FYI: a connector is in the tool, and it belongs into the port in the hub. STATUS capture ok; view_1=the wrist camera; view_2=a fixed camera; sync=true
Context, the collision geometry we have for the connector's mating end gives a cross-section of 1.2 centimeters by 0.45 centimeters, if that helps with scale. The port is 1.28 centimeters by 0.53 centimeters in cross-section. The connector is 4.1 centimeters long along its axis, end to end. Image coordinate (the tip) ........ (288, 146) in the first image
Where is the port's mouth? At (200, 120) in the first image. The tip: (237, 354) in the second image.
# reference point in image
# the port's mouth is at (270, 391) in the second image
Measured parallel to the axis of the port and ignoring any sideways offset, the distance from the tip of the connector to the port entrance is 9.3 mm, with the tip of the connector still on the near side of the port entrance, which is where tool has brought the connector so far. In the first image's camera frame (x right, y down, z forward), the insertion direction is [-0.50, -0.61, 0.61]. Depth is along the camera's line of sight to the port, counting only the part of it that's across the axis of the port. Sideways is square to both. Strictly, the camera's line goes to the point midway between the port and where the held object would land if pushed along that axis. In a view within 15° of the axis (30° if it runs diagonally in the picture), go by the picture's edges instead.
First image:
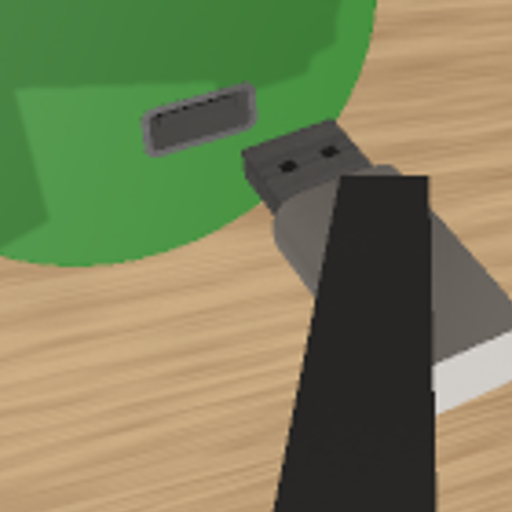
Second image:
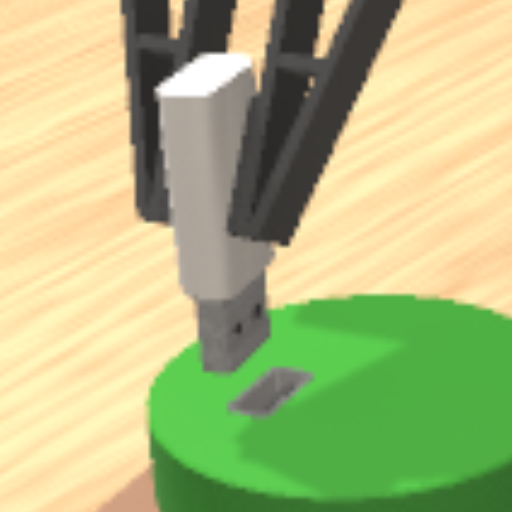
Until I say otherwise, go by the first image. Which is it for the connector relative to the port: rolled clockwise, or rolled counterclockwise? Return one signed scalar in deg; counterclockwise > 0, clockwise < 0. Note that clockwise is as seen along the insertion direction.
2

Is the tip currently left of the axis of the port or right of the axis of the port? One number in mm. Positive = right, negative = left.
6.4

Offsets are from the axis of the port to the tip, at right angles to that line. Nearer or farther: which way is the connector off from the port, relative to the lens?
Farther

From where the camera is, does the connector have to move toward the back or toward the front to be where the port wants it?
front

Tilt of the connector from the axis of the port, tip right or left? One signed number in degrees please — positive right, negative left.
-1

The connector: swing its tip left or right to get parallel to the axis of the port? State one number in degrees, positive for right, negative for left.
1

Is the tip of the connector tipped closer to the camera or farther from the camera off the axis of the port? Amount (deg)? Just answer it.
closer, 1°

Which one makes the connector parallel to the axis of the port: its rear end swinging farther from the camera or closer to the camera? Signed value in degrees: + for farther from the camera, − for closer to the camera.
-1
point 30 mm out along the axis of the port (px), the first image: (310, 269)
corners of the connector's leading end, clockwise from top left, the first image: (240, 148), (332, 116), (334, 145), (244, 178)
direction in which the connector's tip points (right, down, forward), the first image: [-0.51, -0.62, 0.60]
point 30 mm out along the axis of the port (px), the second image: (254, 197)
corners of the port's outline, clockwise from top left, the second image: (231, 408), (277, 369), (308, 375), (263, 415)
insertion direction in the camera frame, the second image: [0.03, 0.89, 0.45]
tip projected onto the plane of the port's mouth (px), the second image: (243, 414)
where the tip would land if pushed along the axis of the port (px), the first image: (255, 105)

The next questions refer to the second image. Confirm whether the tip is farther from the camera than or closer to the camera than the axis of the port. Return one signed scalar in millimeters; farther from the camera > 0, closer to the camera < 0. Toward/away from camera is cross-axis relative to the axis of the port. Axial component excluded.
-5.9

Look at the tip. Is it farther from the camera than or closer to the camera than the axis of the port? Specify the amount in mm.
closer, 5.9 mm
